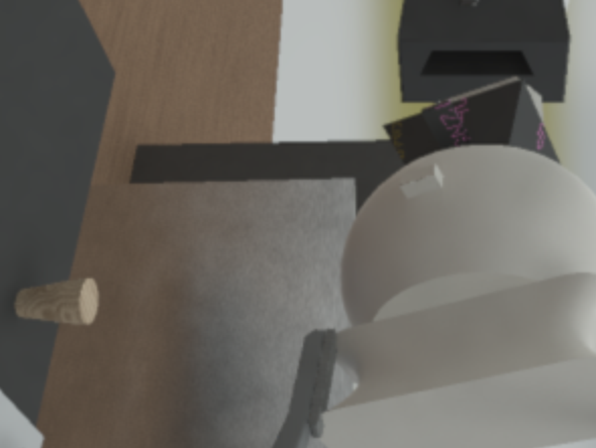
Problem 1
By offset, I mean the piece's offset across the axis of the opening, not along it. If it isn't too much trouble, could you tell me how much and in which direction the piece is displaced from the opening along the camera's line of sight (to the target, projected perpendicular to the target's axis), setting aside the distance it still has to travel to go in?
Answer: 3.6 mm toward the camera
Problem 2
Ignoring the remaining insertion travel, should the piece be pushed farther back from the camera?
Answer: Yes.
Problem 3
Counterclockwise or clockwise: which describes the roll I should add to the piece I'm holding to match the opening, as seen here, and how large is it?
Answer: Clockwise, 22°.
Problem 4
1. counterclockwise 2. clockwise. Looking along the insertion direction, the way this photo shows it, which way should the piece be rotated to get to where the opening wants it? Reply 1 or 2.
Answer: 2
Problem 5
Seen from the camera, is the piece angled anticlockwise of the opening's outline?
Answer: Yes
